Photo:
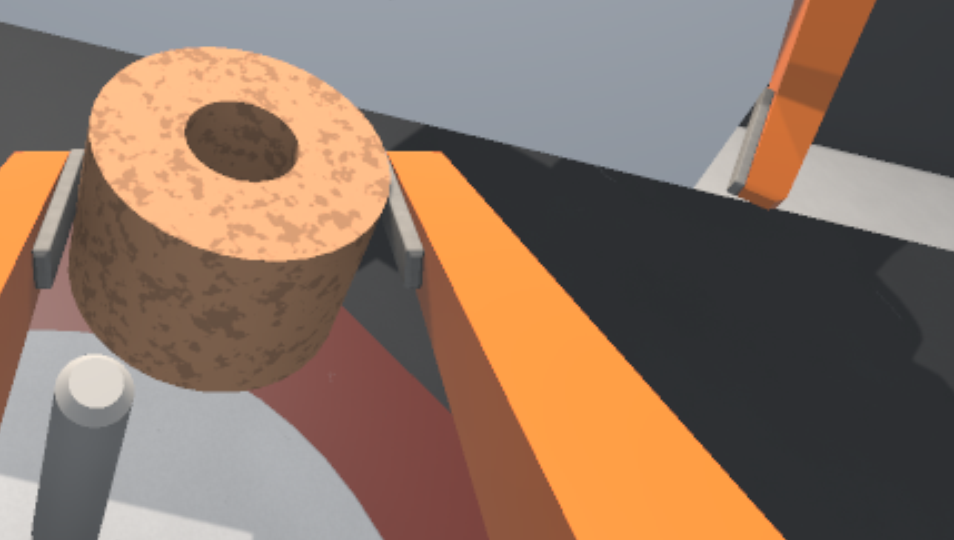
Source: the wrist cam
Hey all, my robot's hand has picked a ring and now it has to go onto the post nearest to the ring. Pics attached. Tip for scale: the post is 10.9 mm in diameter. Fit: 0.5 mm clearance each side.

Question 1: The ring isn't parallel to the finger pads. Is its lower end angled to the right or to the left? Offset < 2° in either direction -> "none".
Left

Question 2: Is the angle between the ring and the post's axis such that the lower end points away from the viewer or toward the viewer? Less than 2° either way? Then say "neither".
neither

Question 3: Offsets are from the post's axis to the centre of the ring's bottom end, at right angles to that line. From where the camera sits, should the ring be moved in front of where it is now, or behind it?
behind

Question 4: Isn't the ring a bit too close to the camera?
Yes
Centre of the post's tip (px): (96, 382)
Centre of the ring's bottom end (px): (204, 269)
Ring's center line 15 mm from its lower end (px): (231, 176)
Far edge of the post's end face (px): (103, 358)
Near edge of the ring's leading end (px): (181, 389)
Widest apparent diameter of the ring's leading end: 273 px
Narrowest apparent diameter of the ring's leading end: 214 px
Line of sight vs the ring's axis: 41°
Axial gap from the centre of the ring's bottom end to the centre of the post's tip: 29.9 mm
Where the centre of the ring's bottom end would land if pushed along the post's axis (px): (162, 413)
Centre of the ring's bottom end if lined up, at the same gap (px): (127, 235)
